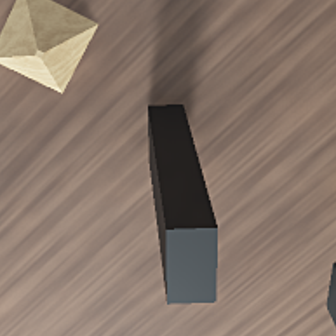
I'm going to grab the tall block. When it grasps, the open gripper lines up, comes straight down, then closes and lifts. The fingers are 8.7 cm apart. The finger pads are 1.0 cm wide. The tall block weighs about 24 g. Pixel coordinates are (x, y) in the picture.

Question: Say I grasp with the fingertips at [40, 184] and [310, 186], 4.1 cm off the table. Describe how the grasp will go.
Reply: It's held firmly, and lifts cleanly.
